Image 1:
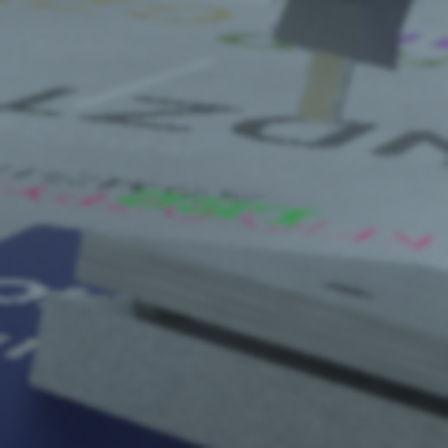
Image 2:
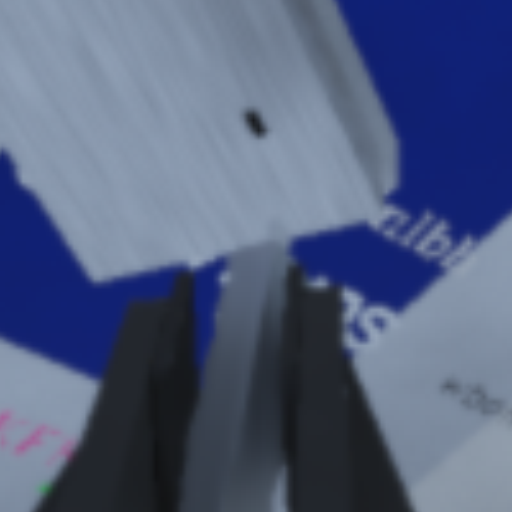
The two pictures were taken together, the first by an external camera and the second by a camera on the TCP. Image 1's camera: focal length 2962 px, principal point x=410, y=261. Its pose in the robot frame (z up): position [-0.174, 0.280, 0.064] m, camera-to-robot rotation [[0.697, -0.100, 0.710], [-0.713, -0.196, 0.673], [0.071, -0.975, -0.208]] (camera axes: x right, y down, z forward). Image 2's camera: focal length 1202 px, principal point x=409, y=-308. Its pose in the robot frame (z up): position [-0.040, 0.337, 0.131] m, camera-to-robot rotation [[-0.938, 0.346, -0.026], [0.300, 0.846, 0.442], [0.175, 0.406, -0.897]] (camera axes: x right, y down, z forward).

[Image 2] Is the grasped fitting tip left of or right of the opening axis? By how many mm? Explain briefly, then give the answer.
Tip at x=279, y=226, opening at x=255, y=123
Gap along the axis ≈ 12.9 mm
Pushed straight in, it lands at x=287, y=141
Its miss has a component of 34.0 px right
Scale that way ≈ 7.79 px/mm
Offset = 34.0 / 7.79 = 4.4 mm
Answer: right, 4.4 mm

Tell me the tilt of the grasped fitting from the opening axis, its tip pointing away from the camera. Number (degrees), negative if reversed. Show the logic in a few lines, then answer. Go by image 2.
Tip at x=279, y=226
30 mm back along its center line: x=227, y=492
If it were straight, that would be at x=252, y=488
The difference has a component of 7.0 px away from the camera
At about 5.96 px/mm, that's 7.0 / 5.96 = 1.2 mm
Its back end leans asin(1.2 / 30) = 2° that way, so its tip points toward the camera
Answer: -2
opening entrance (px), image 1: x=347, y=289
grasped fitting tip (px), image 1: x=316, y=122
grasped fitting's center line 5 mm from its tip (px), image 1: x=332, y=62
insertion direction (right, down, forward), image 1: [-0.19, 0.98, 0.08]
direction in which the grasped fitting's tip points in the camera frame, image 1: [-0.25, 0.97, 0.02]
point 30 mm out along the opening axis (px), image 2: x=226, y=343
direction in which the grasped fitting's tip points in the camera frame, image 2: [0.07, -0.48, 0.87]
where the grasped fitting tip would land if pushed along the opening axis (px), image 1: x=287, y=276
